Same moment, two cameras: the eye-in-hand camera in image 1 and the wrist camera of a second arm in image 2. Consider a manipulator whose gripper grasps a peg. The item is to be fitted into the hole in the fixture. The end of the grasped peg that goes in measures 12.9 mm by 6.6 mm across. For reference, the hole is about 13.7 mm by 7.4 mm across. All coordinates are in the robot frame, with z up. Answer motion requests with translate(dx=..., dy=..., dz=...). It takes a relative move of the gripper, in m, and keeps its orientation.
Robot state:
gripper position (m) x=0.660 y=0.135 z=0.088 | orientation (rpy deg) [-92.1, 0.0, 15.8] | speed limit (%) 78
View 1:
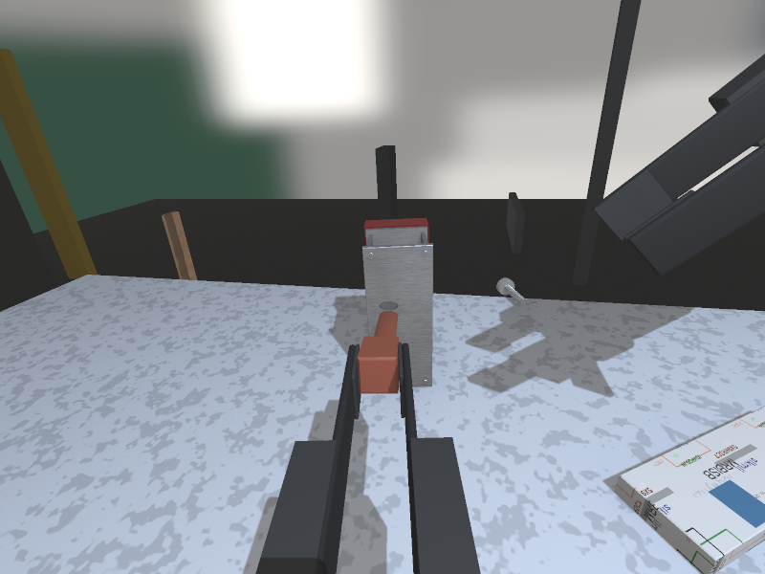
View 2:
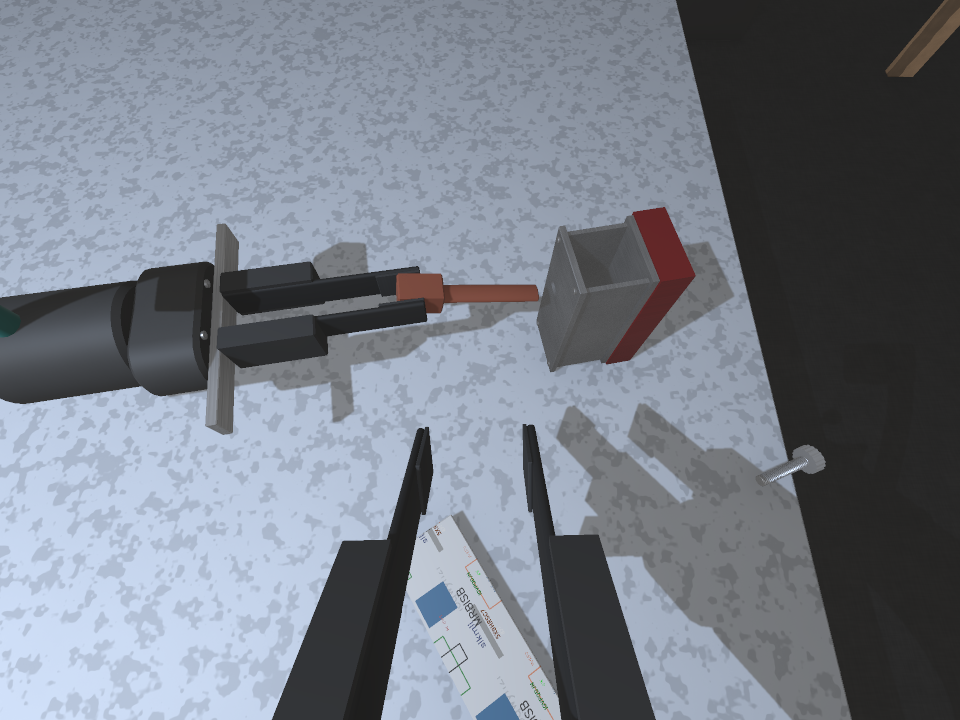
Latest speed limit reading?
78%
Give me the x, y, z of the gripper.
x=0.660 y=0.135 z=0.088
